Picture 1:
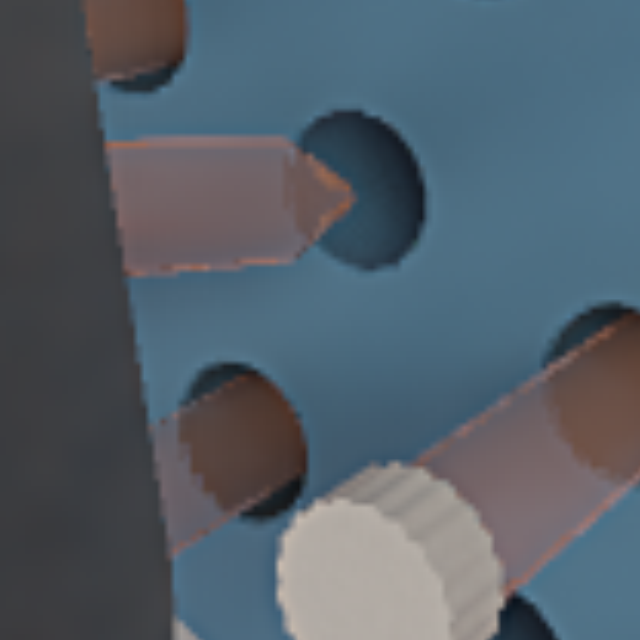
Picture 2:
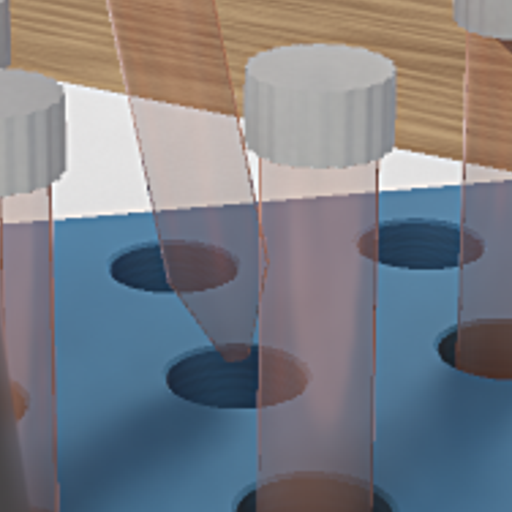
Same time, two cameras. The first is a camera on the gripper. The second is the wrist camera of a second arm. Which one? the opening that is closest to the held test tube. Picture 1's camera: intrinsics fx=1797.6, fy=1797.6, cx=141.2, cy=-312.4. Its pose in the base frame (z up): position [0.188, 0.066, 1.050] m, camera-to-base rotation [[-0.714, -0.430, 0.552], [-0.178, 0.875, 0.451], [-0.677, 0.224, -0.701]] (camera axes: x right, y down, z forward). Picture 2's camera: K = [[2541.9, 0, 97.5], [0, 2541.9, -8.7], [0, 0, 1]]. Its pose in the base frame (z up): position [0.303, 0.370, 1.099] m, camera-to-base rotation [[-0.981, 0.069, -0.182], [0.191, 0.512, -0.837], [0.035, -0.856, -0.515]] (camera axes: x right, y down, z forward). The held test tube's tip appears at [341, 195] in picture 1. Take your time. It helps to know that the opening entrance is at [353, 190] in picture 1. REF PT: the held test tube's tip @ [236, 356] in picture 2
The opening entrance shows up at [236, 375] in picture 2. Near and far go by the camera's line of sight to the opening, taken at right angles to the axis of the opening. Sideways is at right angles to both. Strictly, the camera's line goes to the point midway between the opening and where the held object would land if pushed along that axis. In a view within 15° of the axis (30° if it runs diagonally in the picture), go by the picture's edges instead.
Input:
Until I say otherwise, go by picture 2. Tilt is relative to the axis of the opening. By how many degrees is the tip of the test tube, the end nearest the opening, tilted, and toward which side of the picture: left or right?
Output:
11° to the right
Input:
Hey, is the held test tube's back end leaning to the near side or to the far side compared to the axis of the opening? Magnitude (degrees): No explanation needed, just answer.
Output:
3° to the far side
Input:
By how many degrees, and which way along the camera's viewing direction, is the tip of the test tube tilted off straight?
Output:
3° toward the camera
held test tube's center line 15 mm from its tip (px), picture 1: [232, 201]
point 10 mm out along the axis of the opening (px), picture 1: [294, 216]
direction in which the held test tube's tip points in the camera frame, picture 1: [0.70, 0.16, 0.70]
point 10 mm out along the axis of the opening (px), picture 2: [236, 284]
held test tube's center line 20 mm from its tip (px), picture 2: [197, 172]
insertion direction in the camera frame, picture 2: [0.01, 0.96, 0.29]
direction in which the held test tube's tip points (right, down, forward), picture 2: [0.21, 0.95, 0.23]
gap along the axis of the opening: 2.1 mm
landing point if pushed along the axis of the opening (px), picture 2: [236, 375]
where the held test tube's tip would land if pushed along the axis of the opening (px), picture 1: [353, 190]
